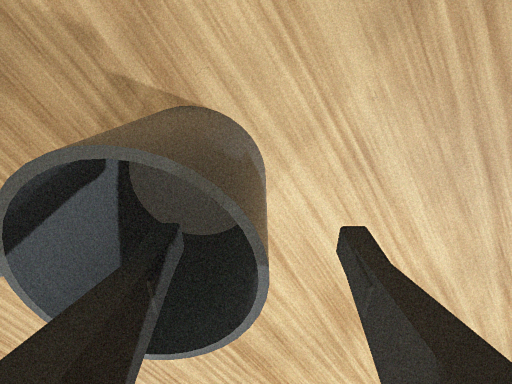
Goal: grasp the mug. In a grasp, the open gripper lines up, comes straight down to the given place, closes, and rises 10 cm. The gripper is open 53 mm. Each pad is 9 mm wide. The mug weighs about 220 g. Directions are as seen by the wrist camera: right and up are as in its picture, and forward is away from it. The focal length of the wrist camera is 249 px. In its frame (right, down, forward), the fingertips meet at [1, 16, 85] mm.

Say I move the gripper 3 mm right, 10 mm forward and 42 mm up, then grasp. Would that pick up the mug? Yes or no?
No

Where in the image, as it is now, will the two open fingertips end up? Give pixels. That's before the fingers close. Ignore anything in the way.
[199, 124] and [336, 125]

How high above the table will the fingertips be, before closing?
43 mm

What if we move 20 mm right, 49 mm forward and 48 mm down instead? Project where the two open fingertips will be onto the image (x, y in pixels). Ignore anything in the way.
[246, 309] and [344, 311]
